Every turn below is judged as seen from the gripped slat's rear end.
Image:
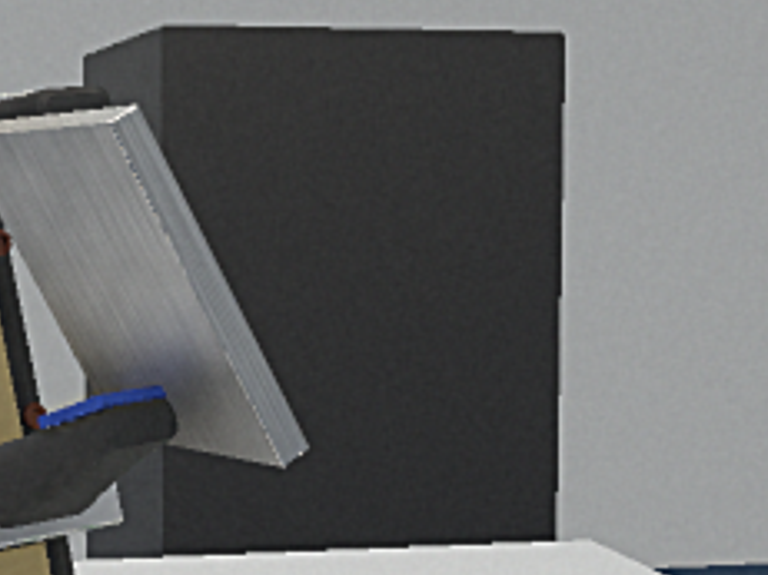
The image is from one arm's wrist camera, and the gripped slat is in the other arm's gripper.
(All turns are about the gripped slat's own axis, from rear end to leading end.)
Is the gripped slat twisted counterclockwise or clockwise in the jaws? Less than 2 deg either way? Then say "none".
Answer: clockwise
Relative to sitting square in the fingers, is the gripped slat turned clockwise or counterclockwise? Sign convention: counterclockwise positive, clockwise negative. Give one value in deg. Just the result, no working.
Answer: -23
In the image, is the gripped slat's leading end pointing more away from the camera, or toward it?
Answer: toward
